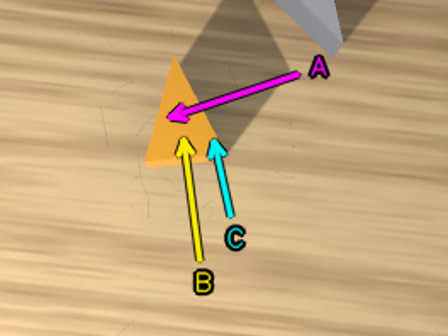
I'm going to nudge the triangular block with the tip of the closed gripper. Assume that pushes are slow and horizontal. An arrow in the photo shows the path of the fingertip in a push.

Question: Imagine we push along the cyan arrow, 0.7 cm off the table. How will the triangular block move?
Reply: It slides, and turns counterclockwise by about 40° (seen from above).
